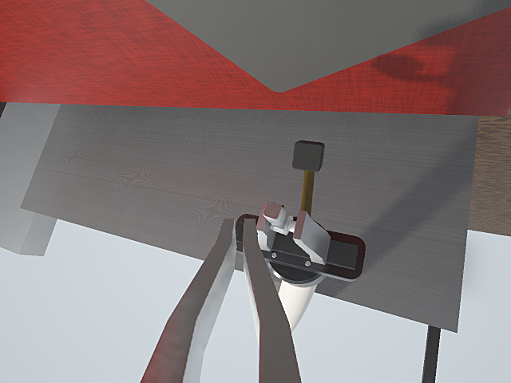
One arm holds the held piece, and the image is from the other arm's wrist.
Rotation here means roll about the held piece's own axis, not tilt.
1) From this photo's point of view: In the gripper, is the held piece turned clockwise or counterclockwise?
clockwise
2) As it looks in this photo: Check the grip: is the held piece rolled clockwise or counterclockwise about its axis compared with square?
clockwise
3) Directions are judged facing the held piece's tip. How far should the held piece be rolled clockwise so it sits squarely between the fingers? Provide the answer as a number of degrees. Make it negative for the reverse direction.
-7
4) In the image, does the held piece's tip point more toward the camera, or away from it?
toward
